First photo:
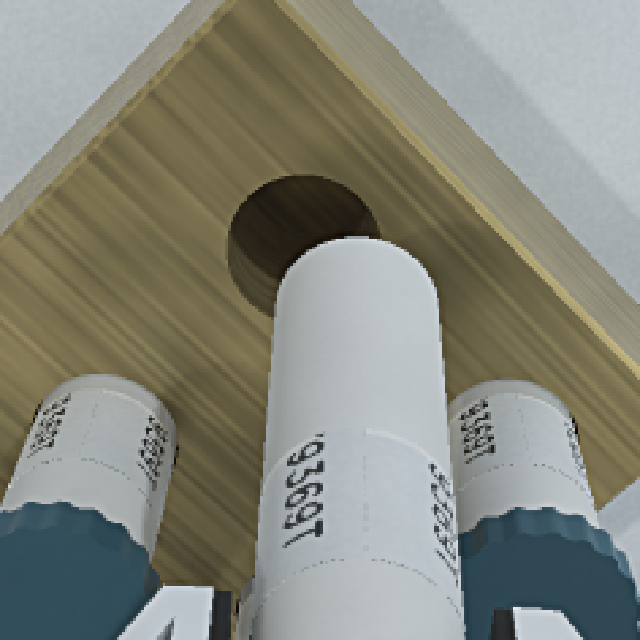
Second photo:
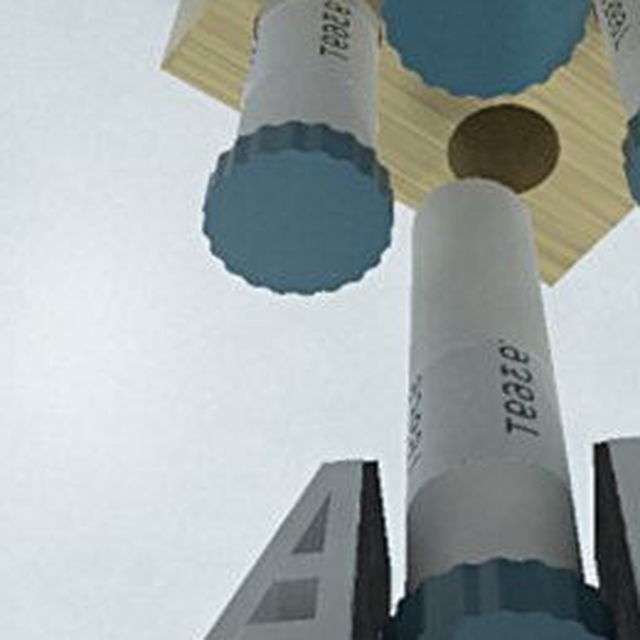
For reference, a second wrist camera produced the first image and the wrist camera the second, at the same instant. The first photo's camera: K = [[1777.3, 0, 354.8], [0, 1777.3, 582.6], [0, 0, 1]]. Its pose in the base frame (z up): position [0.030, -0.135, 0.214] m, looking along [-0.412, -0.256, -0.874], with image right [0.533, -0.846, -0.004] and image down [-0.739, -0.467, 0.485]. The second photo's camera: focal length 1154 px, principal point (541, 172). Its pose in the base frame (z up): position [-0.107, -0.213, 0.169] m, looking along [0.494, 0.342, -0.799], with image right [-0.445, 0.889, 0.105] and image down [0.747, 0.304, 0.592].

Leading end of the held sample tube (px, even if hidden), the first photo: (356, 306)
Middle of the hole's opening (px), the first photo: (304, 251)
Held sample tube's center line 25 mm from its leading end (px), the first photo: (357, 444)
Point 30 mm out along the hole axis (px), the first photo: (294, 358)
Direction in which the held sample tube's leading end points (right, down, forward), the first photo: [0.00, -0.60, 0.80]
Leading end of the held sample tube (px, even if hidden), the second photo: (471, 227)
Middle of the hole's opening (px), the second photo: (503, 151)
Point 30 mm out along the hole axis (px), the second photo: (523, 292)
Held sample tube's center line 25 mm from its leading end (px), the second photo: (479, 341)
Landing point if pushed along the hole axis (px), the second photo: (465, 156)
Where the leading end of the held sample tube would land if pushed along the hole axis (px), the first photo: (357, 253)
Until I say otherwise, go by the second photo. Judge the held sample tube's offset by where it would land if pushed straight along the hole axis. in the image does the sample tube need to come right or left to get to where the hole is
right
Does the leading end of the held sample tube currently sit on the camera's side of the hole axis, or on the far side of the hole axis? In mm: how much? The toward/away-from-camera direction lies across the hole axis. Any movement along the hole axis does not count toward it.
0 mm
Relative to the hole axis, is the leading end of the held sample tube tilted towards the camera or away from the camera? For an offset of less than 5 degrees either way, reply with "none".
Away
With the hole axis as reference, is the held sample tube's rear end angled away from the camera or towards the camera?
Towards
